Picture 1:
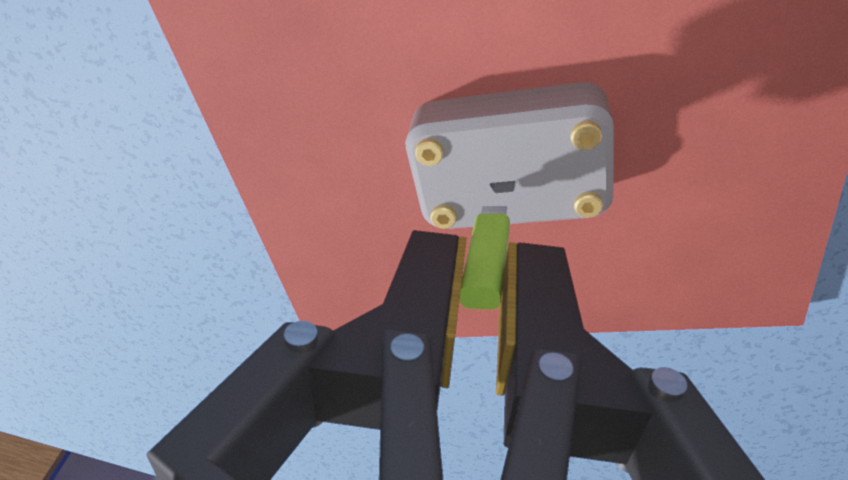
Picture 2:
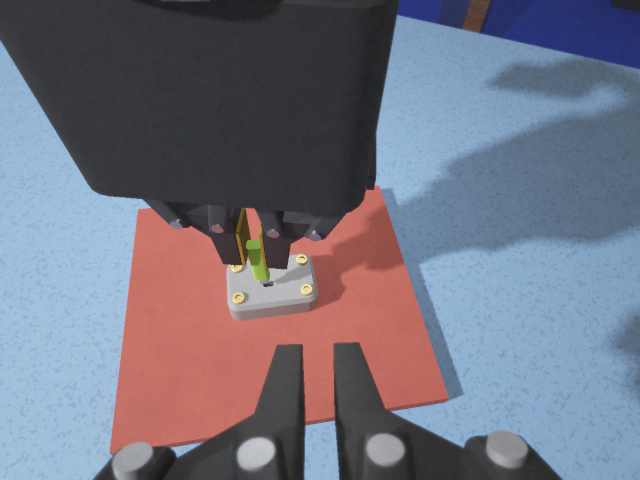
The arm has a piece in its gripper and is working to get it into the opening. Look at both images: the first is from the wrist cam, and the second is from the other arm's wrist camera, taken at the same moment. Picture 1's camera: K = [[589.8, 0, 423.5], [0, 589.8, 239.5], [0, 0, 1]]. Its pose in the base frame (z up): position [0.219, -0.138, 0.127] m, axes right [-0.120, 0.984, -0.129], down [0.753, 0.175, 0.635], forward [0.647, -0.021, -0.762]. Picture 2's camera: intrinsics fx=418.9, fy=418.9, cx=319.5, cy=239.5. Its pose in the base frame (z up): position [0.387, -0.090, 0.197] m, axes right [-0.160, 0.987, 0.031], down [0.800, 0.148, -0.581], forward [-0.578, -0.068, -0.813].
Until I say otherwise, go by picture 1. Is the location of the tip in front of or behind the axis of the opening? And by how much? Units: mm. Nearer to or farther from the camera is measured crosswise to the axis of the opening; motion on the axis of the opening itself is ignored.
behind, 2 mm

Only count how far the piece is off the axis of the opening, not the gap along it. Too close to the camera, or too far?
Too far.

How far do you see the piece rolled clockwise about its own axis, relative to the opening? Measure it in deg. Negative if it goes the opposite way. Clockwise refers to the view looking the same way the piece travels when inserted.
4

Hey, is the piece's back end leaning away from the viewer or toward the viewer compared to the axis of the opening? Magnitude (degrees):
toward, 3°

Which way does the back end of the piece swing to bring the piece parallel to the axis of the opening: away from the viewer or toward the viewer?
away

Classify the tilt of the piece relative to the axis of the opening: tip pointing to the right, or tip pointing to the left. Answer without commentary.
right

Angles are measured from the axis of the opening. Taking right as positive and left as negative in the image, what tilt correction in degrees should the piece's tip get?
-3°

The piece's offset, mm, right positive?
-2 mm

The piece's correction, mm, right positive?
2 mm
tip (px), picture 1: (495, 210)
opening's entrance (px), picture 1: (503, 187)
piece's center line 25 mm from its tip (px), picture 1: (481, 286)
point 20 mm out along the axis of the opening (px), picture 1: (500, 246)
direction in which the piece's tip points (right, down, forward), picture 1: [0.19, -0.58, 0.79]
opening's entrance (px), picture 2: (268, 284)
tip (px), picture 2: (263, 281)
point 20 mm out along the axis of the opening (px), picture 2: (265, 261)
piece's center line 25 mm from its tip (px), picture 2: (255, 249)
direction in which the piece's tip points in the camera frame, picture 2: [0.03, 0.63, 0.78]
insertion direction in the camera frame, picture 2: [-0.03, 0.58, 0.81]
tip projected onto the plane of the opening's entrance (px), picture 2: (264, 287)
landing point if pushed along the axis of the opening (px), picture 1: (496, 194)
